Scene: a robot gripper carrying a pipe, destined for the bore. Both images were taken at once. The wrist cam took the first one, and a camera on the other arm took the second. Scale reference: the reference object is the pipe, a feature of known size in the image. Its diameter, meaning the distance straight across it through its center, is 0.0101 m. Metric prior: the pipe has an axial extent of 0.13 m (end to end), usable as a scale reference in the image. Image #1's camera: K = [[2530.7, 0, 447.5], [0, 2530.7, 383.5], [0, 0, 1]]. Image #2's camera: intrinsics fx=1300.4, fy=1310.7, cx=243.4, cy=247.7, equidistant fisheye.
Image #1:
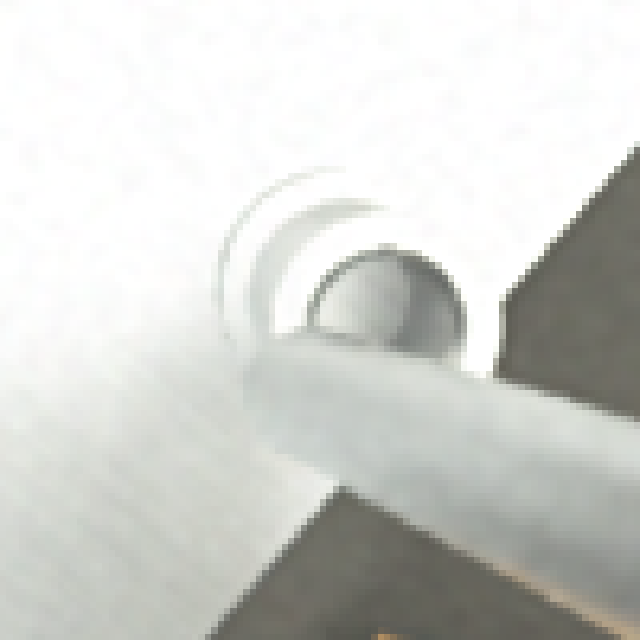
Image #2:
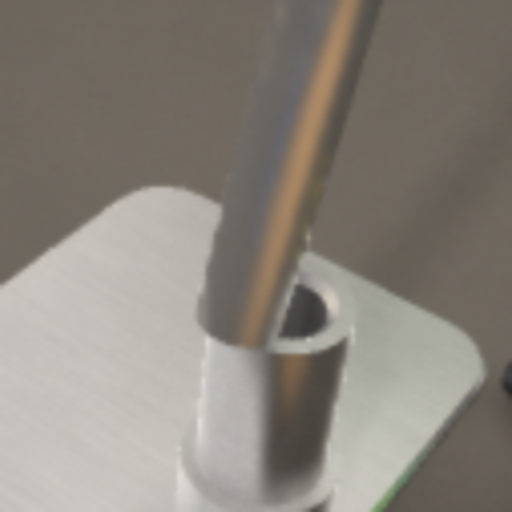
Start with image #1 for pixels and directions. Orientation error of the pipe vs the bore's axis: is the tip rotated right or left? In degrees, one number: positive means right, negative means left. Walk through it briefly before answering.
Tip at [308, 392]
50 mm back along its center line: [507, 474]
If it were straight, that would be at [396, 506]
The difference has a component of 112.6 px right
At about 17.28 px/mm, that's 112.6 / 17.28 = 6.5 mm
Its back end leans asin(6.5 / 50) = 7° that way, so its tip points left
=> -7

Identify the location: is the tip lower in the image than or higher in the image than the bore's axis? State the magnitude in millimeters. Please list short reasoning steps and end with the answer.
Tip at [308, 392], bore at [386, 328]
Gap along the axis ≈ 1.7 mm
Pushed straight in, it lands at [306, 389]
Its miss has a component of 59.9 px down in the image
Scale that way ≈ 12.89 px/mm
Offset = 59.9 / 12.89 = 4.6 mm
=> 4.6 mm lower

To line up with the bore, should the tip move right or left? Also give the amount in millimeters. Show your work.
Tip at [308, 392], bore at [386, 328]
Gap along the axis ≈ 1.7 mm
Pushed straight in, it lands at [306, 389]
Its miss has a component of 81.2 px left
Scale that way ≈ 12.91 px/mm
Offset = 81.2 / 12.91 = 6.3 mm
=> 6.3 mm right

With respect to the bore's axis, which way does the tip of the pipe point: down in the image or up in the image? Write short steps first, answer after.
Tip at [308, 392]
50 mm back along its center line: [507, 474]
If it were straight, that would be at [396, 506]
The difference has a component of 27.3 px up in the image
At about 17.25 px/mm, that's 27.3 / 17.25 = 1.6 mm
Its back end leans asin(1.6 / 50) = 2° that way, so its tip points down in the image
=> down
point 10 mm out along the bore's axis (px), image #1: [404, 342]
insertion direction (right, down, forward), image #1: [-0.15, -0.13, 0.98]
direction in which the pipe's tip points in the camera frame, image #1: [-0.28, -0.09, 0.96]
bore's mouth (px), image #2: [284, 302]
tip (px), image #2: [237, 318]
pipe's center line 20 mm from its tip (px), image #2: [279, 174]
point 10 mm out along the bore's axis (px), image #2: [294, 236]
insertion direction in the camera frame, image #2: [-0.10, 0.77, 0.63]
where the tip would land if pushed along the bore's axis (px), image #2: [236, 329]

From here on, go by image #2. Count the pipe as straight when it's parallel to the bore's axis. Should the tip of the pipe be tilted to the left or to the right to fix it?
The tip should be tilted to the right.
